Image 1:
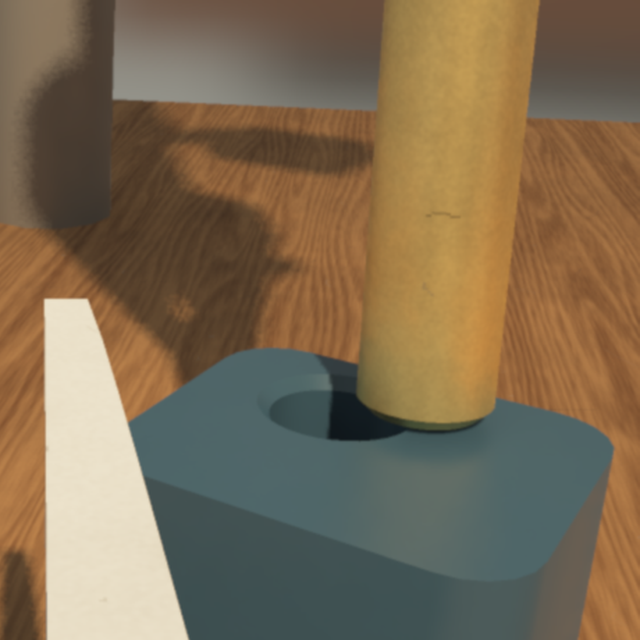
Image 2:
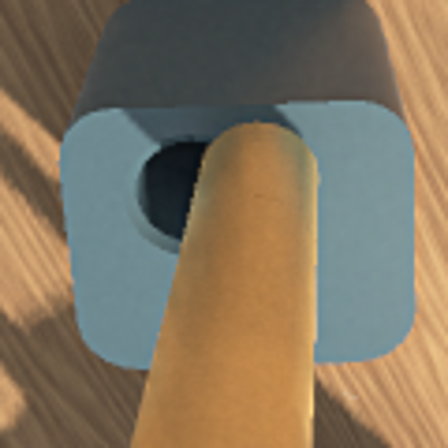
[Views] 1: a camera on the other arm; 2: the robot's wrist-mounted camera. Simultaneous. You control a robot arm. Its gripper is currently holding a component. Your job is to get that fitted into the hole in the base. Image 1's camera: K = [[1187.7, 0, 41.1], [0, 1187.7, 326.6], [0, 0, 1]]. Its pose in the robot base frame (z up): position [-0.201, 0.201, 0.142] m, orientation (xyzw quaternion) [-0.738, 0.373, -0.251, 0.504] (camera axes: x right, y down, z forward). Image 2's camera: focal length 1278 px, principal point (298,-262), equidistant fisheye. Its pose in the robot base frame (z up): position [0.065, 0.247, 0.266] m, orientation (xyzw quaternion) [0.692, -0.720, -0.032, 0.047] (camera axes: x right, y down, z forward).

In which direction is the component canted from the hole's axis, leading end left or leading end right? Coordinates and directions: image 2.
Right
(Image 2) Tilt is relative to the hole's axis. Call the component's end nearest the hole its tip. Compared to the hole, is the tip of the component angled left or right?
Right.
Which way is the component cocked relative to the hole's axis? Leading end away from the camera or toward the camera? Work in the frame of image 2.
Away
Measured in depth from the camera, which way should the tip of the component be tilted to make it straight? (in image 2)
Toward the camera
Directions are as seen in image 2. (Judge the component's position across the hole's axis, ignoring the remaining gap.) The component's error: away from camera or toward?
Toward the camera.
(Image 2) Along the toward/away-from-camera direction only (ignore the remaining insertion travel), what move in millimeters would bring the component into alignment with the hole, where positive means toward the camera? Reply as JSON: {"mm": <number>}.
{"mm": -6}
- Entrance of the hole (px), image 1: (336,405)
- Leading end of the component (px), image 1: (423,409)
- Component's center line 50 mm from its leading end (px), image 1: (453,79)
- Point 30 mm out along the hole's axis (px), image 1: (353,221)
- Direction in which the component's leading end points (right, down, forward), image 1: [0.01, 0.95, 0.30]
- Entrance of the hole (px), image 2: (193,197)
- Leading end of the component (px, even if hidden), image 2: (260,171)
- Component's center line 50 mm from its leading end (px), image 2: (241,310)
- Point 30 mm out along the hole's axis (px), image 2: (183,283)
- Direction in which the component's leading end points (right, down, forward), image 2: [0.02, -0.06, 1.00]
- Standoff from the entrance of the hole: 1 mm
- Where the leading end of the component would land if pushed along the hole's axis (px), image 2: (260,170)
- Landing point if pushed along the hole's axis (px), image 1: (422,413)
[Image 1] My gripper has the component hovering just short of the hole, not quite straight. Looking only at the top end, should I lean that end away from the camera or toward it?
Toward the camera.
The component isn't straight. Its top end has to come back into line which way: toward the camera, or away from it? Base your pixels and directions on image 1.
toward
